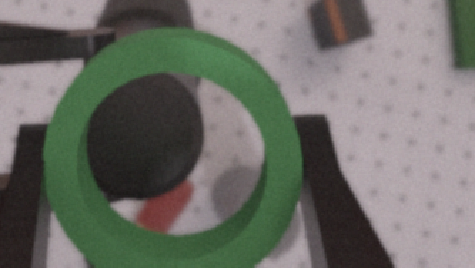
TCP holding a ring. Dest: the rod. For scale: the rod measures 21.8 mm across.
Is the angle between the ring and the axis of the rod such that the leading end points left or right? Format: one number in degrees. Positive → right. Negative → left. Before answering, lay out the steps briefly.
Leading end at (174, 146)
10 mm back along its center line: (170, 167)
If it were straight, that would be at (175, 167)
The difference has a component of 4.4 px left
At about 8.0 px/mm, that's 4.4 / 8.0 = 0.6 mm
Its back end leans asin(0.6 / 10) = 3° that way, so its leading end points right
Answer: 3
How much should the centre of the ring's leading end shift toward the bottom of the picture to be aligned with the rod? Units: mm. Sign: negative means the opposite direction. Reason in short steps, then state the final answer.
Leading end at (174, 146), rod at (135, 136)
Gap along the axis ≈ 22.1 mm
Pushed straight on, it lands at (172, 111)
Its miss has a component of 25.1 px toward the top of the picture
Scale that way ≈ 6.33 px/mm
Offset = 25.1 / 6.33 = 4.0 mm
Answer: 4.0
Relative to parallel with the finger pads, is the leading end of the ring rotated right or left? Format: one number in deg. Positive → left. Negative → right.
-3
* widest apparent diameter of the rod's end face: 114 px
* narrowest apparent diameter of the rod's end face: 111 px
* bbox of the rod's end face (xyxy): [79, 79, 192, 191]
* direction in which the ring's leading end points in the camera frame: [0.12, -0.04, 0.99]
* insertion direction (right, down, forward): [0.06, -0.04, 1.00]
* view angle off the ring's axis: 15°
